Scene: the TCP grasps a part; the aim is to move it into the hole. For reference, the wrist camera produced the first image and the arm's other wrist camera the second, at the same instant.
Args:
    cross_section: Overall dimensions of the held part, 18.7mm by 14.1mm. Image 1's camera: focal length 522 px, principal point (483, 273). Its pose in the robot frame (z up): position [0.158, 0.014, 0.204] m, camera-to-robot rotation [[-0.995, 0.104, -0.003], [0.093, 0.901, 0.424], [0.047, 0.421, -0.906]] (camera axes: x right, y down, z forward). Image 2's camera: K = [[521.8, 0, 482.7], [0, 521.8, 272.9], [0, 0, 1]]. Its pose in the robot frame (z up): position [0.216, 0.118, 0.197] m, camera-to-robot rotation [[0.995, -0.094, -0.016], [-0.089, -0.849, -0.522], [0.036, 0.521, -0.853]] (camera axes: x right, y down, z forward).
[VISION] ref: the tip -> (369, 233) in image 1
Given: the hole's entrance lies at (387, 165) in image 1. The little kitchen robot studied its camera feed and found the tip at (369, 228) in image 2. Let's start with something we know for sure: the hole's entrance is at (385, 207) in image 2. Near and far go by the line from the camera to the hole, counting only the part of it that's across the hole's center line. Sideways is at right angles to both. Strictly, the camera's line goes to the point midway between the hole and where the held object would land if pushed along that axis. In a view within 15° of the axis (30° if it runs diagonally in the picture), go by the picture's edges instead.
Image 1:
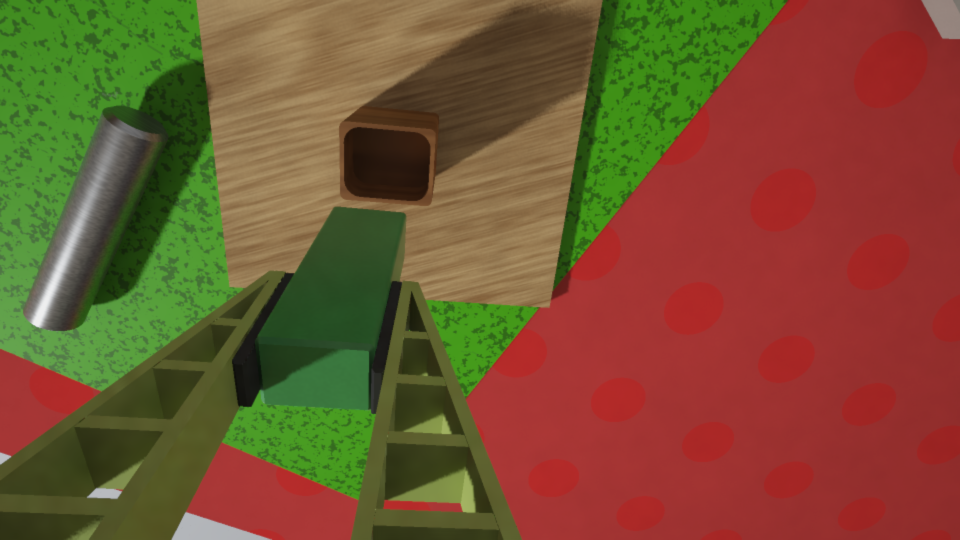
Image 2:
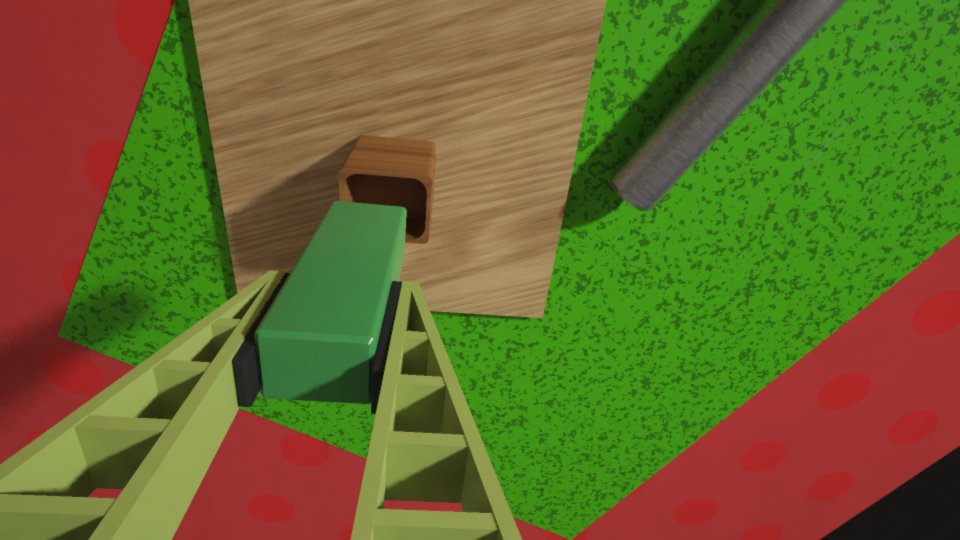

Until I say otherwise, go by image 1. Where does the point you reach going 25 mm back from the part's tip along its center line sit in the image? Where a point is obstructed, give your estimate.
(352, 279)

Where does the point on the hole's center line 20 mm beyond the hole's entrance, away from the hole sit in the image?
(378, 182)

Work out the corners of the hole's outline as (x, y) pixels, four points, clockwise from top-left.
(343, 125), (431, 133), (427, 202), (344, 195)

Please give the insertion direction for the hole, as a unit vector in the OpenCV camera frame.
[-0.05, -0.42, 0.91]

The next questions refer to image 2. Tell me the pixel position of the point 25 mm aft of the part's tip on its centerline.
(352, 273)

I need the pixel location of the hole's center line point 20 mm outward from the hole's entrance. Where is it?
(376, 236)

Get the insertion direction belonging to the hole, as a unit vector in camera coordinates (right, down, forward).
[-0.04, -0.52, 0.85]

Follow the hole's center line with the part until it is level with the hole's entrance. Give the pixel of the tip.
(386, 179)

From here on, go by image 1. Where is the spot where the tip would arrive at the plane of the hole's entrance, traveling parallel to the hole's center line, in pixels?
(385, 195)

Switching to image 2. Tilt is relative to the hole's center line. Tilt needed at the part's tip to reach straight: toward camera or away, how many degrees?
Toward, 3°

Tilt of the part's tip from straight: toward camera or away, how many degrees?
Away, 3°

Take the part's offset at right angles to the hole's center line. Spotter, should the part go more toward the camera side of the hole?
No
